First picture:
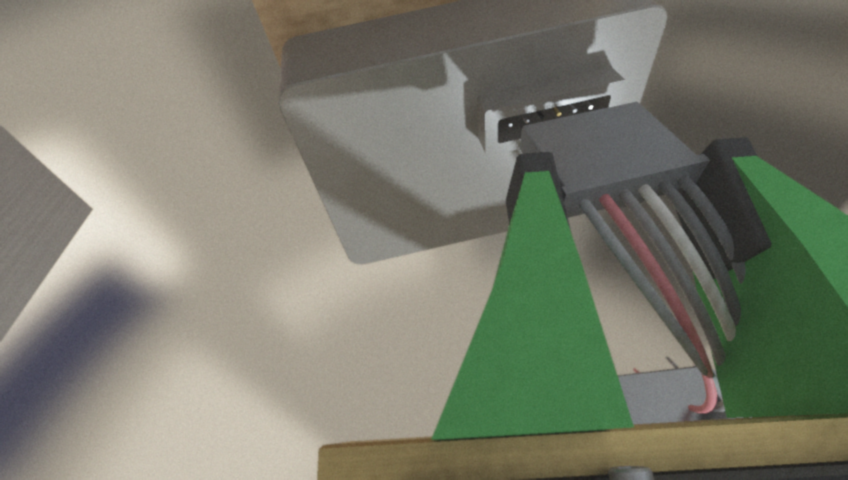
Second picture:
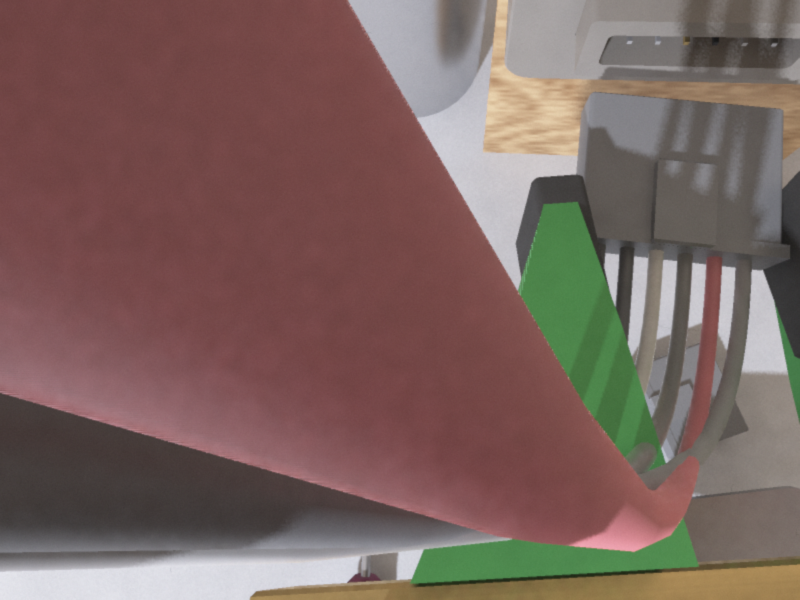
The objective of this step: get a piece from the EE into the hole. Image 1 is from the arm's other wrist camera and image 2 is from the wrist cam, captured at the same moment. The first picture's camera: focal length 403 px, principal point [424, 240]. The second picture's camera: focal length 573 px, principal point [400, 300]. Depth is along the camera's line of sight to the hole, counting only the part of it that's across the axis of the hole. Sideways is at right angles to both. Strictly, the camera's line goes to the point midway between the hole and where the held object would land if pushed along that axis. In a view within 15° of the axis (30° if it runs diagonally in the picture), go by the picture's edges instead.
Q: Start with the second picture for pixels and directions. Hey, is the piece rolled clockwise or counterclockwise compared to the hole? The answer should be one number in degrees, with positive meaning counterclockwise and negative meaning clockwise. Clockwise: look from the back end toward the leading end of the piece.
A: -3

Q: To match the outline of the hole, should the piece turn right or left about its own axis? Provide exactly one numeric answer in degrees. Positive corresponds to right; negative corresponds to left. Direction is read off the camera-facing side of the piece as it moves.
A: -3
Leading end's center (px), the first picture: [577, 125]
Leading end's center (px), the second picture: [678, 110]
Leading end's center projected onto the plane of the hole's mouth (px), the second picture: [678, 64]
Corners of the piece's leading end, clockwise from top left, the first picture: [521, 125], [638, 100], [629, 125], [518, 149]
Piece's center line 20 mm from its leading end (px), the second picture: [671, 233]

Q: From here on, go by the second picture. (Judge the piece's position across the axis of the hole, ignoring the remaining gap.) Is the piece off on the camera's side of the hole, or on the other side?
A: the other side

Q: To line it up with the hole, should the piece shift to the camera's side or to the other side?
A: the camera's side
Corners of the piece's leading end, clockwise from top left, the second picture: [591, 90], [785, 107], [760, 129], [580, 112]
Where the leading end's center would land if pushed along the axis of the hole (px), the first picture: [563, 106]
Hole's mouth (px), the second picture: [700, 52]
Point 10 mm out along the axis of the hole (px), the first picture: [570, 143]
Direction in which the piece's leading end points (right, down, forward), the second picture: [0.13, -0.98, 0.17]

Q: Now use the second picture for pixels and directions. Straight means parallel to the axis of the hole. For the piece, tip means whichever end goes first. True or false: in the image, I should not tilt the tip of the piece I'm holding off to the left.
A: False

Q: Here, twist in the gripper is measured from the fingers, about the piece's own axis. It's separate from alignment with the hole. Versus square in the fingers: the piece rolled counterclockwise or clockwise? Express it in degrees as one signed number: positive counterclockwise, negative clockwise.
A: +1
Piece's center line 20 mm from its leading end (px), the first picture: [624, 180]
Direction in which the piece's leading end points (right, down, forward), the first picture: [-0.23, -0.74, 0.63]
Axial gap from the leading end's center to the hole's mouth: 8 mm
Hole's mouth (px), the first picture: [553, 119]

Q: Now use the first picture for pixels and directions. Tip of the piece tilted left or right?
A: Left
